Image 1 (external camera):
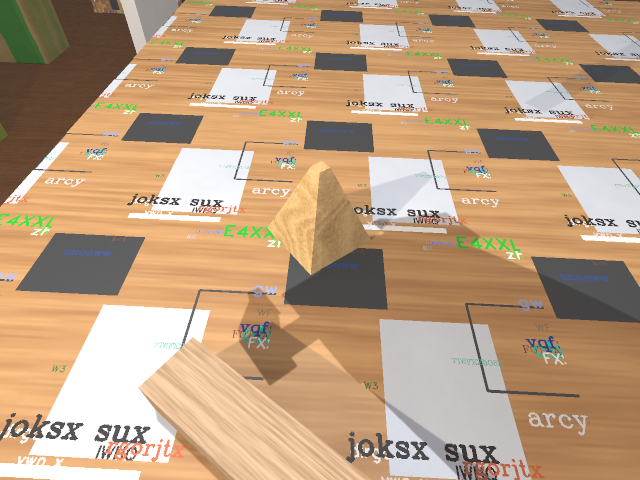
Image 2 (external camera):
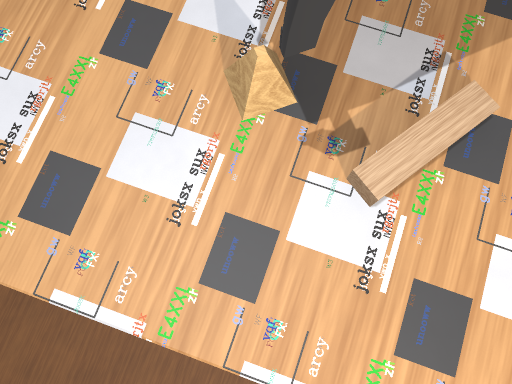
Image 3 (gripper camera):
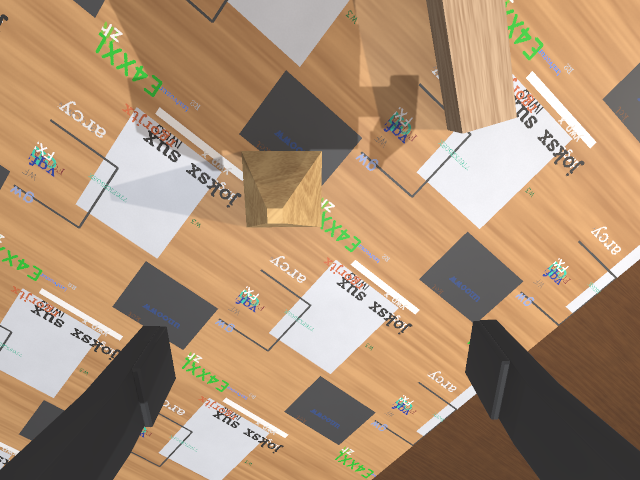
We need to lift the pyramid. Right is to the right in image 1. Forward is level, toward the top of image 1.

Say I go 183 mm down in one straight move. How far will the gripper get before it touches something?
About 136 mm
